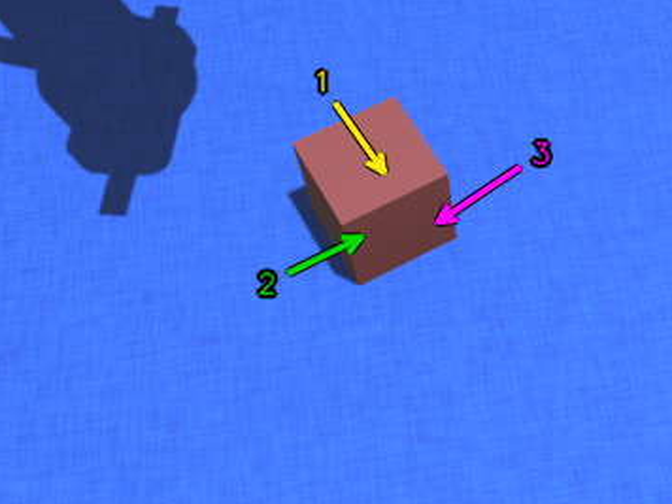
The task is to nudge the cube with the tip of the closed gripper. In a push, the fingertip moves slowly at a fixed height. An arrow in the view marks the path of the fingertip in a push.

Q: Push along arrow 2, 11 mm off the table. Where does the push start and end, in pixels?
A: From [289, 272] to [360, 237]

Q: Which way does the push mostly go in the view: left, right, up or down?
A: right

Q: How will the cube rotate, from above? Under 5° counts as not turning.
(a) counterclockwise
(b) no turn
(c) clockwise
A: a
